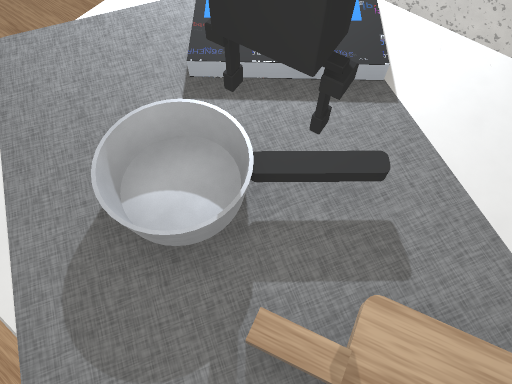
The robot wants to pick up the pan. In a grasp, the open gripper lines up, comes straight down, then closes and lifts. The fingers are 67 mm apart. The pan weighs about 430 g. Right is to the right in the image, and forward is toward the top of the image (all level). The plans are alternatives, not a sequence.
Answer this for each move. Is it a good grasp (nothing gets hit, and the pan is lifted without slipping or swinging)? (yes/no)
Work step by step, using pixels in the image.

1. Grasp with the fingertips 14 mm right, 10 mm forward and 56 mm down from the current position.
Open fingertips: (256, 121) and (320, 154)
Their height above the table: 25 mm
Way in: a finger hits the pan at (327, 154).
Answer: no

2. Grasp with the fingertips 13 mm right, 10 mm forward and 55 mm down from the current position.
Open fingertips: (254, 120) and (318, 153)
Their height above the table: 27 mm
Way in: a finger hits the pan at (325, 155).
Answer: no
